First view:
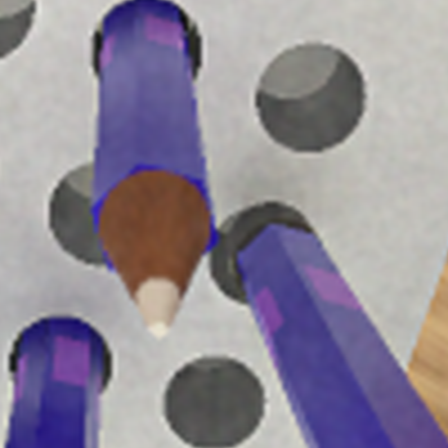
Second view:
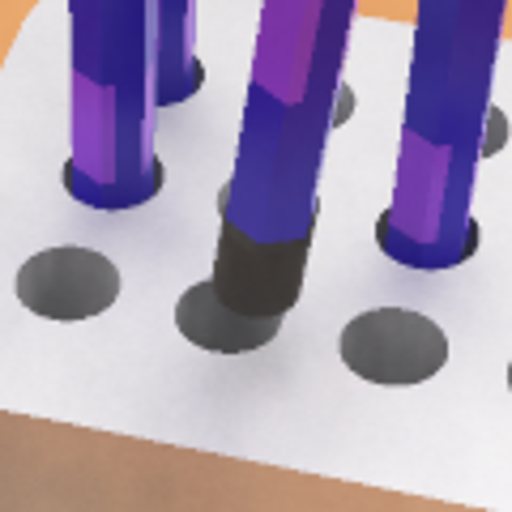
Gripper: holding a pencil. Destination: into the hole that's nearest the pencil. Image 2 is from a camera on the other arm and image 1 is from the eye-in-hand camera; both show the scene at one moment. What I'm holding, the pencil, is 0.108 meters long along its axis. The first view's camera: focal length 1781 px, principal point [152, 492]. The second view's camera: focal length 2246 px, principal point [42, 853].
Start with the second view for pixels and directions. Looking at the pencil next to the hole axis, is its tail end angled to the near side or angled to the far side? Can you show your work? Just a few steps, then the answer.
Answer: If it were straight, the pencil would be seen about 47° from end-on
It's seen about 45° from end-on
Its tail end leans 47 - 45 = 2° to the near side, so its leading end points to the far side
=> Near side
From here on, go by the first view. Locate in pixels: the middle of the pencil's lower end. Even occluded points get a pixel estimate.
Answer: [269, 244]
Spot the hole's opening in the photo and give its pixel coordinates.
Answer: [260, 256]
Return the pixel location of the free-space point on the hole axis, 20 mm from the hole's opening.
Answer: [275, 320]
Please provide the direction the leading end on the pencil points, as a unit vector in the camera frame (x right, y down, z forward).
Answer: [-0.05, -0.34, 0.94]
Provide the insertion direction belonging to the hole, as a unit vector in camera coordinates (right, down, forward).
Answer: [-0.01, -0.42, 0.91]
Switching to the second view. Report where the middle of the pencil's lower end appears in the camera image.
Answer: [254, 291]
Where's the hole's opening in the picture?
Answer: [228, 314]
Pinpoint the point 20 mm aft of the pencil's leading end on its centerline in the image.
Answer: [284, 138]
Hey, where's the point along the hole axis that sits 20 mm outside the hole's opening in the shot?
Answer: [238, 159]
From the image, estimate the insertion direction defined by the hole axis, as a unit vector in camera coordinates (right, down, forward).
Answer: [0.02, 0.54, 0.84]
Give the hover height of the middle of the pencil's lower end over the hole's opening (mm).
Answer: 3.7
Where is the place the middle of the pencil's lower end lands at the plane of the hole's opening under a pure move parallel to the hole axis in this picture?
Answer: [252, 318]
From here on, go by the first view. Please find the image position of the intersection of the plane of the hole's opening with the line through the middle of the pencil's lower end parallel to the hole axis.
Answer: [266, 234]
